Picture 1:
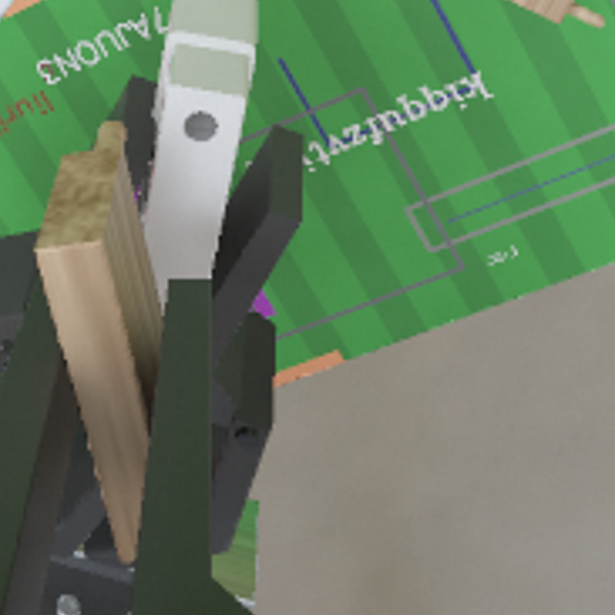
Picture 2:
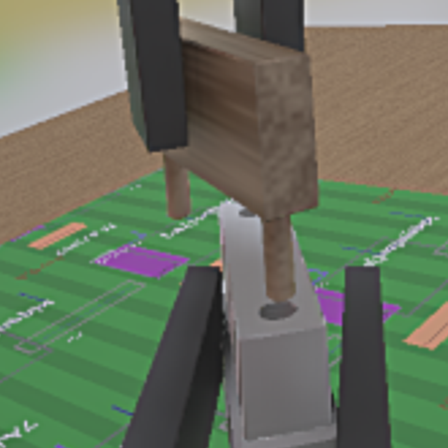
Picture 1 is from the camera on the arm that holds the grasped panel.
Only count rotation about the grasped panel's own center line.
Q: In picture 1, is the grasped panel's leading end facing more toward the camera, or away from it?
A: Away
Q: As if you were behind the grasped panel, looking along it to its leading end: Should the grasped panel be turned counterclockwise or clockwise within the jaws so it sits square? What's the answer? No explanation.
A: Clockwise
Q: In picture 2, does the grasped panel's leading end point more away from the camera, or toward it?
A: Away
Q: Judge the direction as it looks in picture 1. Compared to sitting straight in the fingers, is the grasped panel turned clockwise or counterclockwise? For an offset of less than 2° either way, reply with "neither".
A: Counterclockwise
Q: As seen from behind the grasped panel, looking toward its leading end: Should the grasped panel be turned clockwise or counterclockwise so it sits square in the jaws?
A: Clockwise
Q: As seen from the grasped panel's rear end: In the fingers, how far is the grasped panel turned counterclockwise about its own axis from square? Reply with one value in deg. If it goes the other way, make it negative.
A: 11.3
